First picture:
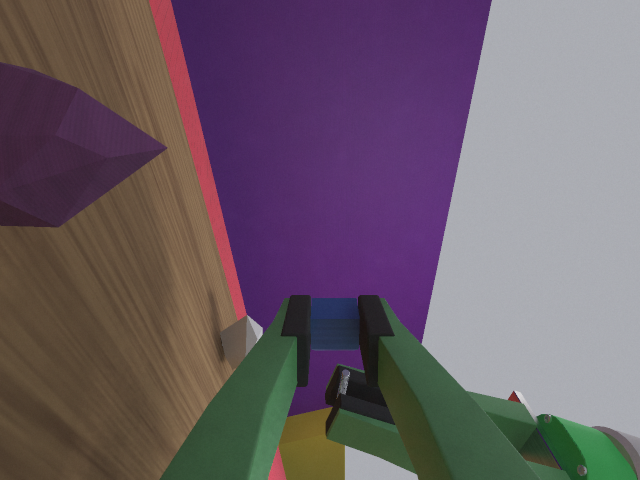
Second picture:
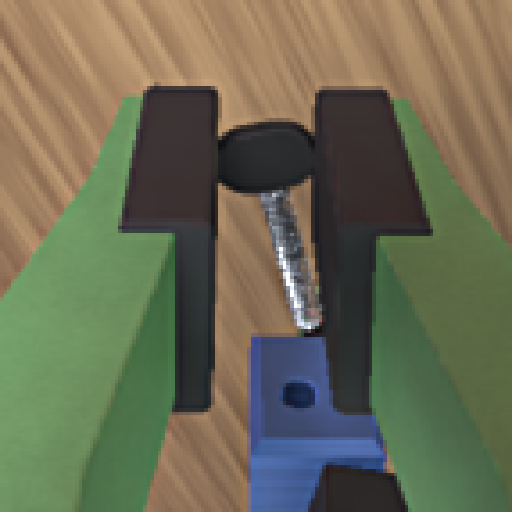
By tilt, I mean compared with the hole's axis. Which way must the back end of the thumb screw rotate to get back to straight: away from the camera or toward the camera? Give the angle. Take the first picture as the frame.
Toward the camera, 14°
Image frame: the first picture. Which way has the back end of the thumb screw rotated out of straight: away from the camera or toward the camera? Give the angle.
Away from the camera, 14°
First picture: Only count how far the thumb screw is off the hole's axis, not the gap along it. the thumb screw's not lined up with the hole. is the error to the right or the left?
to the right
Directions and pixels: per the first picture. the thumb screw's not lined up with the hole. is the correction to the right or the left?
to the left
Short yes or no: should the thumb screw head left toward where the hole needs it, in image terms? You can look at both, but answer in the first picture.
Yes
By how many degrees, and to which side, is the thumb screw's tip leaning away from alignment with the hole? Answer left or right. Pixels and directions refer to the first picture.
7 degrees, right
